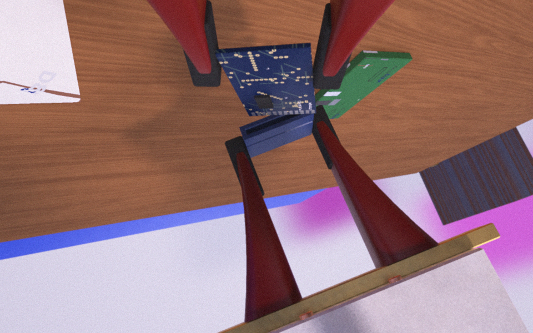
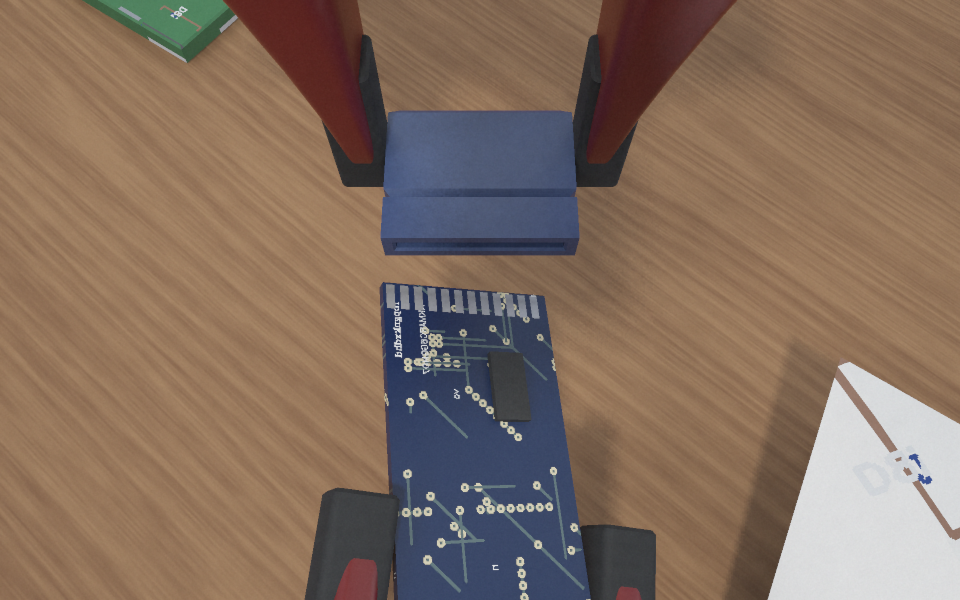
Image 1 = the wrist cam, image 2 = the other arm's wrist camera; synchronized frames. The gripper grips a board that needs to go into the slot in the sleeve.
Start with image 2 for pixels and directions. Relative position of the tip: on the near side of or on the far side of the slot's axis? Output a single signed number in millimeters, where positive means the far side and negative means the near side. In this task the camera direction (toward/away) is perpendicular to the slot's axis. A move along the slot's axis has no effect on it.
-1

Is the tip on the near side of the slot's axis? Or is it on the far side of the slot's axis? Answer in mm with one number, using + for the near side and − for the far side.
1

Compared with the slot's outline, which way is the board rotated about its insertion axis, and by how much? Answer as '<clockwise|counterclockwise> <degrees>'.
clockwise 22.0

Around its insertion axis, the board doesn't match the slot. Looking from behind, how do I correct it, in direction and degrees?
Counter-clockwise by 22.0°

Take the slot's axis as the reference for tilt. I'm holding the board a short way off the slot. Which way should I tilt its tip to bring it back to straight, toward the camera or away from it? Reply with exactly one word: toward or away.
toward
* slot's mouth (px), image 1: (276, 120)
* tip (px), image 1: (282, 112)
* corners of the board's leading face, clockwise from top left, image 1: (249, 112), (316, 109), (316, 113), (249, 116)
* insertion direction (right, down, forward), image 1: [0.07, 0.29, 0.96]
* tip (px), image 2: (465, 290)
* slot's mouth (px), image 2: (480, 247)
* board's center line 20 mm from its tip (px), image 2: (478, 425)
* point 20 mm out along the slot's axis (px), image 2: (480, 374)
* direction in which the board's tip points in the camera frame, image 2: [-0.10, -0.90, 0.42]
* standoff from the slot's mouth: 8 mm
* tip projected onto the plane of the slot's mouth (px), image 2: (465, 242)
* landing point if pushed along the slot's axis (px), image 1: (282, 121)

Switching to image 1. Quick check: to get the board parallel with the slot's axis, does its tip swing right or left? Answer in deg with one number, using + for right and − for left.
-4.9
